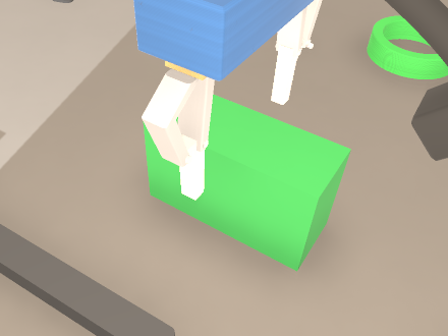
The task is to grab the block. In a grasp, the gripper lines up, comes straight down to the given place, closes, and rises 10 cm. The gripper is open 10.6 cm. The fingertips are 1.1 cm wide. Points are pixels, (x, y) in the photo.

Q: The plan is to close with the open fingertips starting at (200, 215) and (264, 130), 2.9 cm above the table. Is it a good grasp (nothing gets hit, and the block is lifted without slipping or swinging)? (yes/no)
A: yes
